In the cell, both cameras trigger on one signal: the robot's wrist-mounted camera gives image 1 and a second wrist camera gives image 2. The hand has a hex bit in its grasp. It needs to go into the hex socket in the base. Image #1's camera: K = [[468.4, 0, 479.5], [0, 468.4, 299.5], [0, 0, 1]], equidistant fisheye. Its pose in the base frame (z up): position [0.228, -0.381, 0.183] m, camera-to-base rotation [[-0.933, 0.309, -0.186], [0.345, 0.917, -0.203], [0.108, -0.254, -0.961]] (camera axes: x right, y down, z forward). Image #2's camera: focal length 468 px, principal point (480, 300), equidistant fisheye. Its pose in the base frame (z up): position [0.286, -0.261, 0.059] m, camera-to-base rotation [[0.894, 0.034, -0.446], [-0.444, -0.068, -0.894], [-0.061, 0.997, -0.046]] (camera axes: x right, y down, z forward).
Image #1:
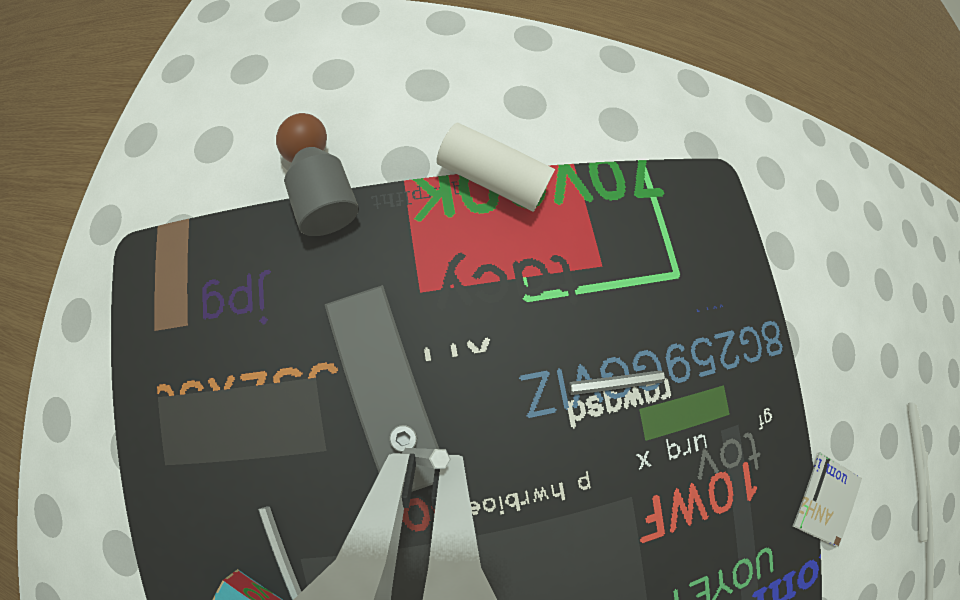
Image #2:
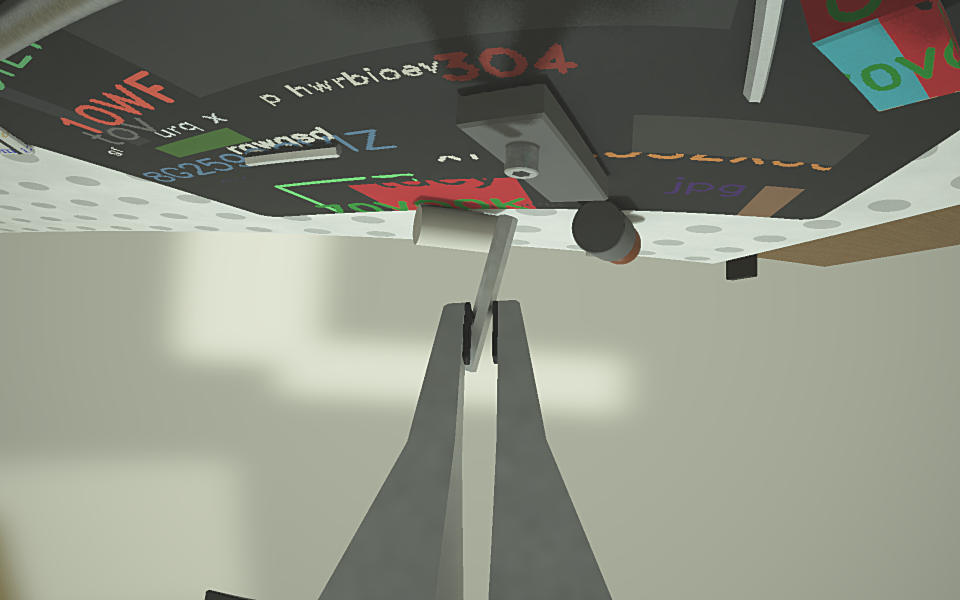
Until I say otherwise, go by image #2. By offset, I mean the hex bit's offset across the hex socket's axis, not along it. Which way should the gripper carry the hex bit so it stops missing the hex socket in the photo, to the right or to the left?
It should carry it to the right.

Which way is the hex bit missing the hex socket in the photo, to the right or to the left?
It's missing it to the left.

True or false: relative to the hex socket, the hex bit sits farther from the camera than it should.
False

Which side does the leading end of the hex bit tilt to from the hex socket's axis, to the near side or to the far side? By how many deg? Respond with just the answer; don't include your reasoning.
Near side, 4°

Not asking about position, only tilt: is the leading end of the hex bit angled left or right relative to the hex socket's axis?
Right

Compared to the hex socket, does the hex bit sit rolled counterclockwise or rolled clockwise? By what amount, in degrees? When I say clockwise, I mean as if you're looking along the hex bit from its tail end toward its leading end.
Clockwise, 22°
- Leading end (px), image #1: (408, 454)
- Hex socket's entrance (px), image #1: (403, 438)
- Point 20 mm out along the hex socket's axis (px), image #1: (399, 441)
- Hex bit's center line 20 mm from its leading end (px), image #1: (421, 456)
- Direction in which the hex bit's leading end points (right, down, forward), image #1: [-0.32, 0.29, 0.90]
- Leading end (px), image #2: (508, 216)
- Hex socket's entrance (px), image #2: (521, 174)
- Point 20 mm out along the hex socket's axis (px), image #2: (517, 243)
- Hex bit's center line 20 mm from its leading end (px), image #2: (488, 289)
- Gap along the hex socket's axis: 13.6 mm
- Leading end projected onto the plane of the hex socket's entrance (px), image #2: (511, 168)
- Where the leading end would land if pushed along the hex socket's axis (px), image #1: (410, 452)

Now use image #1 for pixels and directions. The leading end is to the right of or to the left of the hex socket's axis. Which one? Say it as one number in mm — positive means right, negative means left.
2.6

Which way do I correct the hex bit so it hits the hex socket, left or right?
left

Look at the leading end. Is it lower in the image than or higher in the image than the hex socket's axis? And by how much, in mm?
Lower, 4.7 mm

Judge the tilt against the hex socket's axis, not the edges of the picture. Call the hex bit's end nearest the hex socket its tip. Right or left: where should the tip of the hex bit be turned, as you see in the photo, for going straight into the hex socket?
right

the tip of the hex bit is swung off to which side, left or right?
left
